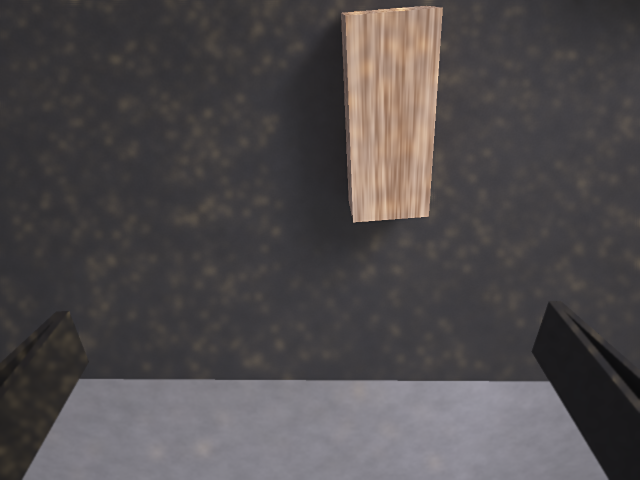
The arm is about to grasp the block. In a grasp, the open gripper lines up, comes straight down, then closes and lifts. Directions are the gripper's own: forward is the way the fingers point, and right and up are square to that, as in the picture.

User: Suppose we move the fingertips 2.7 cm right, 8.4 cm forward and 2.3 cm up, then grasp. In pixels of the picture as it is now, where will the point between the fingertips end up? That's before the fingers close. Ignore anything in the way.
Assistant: (382, 120)

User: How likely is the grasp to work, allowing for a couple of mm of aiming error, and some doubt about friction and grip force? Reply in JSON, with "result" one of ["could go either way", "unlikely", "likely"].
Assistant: {"result": "likely"}

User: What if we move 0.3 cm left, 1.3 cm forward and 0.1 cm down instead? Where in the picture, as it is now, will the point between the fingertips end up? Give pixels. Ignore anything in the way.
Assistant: (298, 297)

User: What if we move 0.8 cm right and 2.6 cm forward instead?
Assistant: (342, 263)

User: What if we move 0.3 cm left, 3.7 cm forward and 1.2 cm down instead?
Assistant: (301, 278)

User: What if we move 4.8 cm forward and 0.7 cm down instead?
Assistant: (310, 246)

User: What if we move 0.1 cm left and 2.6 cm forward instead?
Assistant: (308, 265)

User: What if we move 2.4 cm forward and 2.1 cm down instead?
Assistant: (310, 329)

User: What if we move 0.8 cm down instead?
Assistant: (312, 360)

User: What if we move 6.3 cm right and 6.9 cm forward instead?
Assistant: (486, 194)
